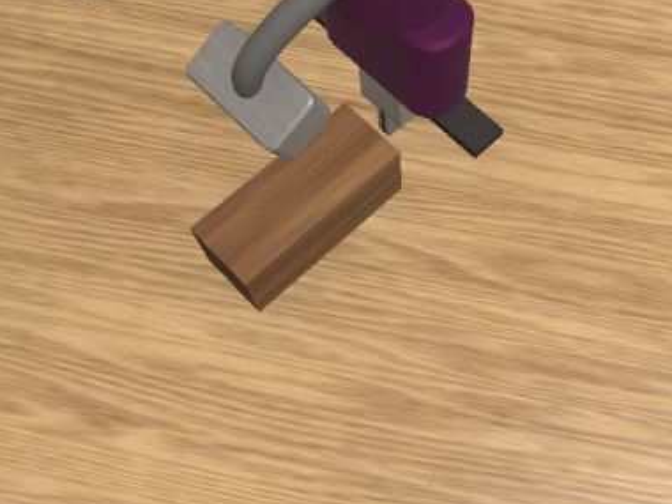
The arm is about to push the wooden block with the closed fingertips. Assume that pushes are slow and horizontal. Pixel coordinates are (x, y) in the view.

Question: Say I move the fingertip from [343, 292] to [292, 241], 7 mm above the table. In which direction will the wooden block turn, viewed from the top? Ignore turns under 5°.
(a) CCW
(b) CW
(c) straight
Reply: b
